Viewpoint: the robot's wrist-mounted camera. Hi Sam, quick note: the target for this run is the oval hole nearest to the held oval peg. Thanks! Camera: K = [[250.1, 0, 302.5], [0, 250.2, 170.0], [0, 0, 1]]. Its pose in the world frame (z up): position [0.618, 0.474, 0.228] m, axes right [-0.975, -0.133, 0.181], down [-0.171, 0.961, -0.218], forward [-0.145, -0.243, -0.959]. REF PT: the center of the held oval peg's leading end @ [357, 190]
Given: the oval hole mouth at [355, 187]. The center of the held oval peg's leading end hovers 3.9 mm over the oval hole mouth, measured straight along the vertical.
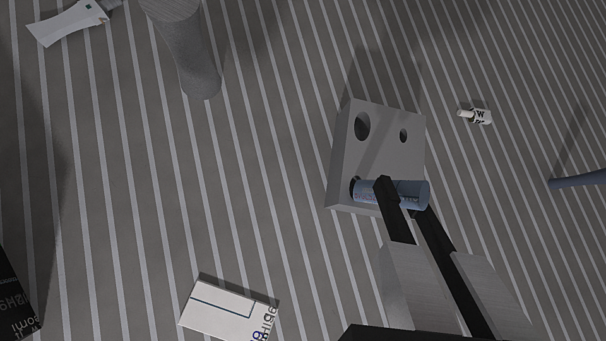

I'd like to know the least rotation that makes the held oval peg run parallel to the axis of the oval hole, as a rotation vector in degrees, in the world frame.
[8, 15, 0]

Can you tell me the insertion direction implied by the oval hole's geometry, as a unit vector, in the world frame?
[0.00, 0.00, -1.00]

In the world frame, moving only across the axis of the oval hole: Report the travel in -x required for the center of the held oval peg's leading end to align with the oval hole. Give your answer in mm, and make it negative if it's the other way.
0.1

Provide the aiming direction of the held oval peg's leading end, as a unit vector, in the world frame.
[0.26, -0.14, -0.95]

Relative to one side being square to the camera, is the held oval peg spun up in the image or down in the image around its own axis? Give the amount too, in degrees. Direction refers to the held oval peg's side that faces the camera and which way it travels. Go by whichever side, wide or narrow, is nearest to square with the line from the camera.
8° up

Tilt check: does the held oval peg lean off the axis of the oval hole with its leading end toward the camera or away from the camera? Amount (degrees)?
10° toward

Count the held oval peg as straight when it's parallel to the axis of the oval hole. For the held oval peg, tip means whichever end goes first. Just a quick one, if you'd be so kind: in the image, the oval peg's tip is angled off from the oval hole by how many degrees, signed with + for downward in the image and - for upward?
-15°

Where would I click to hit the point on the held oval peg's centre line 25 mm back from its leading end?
[379, 192]

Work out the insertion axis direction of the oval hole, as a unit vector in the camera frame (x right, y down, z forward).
[-0.18, 0.22, 0.96]

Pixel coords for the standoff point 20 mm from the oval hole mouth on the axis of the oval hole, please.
[366, 183]

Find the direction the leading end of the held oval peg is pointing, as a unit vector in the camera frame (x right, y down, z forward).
[-0.41, 0.03, 0.91]

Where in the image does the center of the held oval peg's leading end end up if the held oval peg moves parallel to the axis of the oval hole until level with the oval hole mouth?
[355, 191]
